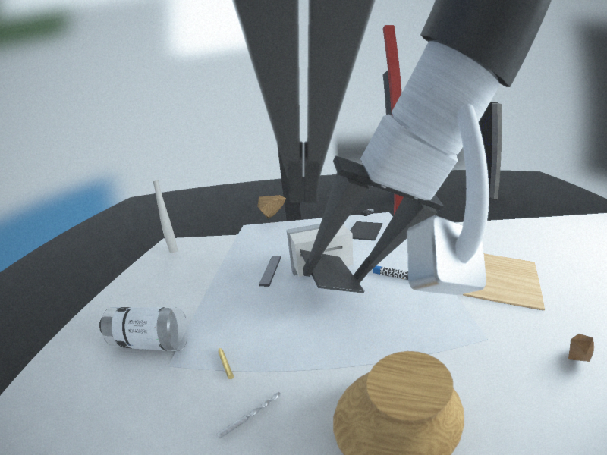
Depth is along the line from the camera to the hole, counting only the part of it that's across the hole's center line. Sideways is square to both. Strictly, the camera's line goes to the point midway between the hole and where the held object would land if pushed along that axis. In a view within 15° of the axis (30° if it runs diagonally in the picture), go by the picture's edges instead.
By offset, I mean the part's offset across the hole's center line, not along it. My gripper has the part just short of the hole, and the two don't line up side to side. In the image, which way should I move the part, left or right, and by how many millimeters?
Right, 3.8 mm

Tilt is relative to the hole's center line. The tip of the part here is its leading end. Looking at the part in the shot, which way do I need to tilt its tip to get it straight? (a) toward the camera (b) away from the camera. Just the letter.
b

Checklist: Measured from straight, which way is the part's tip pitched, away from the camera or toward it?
The tip is pitched 3° toward the camera.

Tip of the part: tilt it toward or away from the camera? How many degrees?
Away, 3°

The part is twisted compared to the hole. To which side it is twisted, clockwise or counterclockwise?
Clockwise

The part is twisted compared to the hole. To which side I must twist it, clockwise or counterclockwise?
Counterclockwise
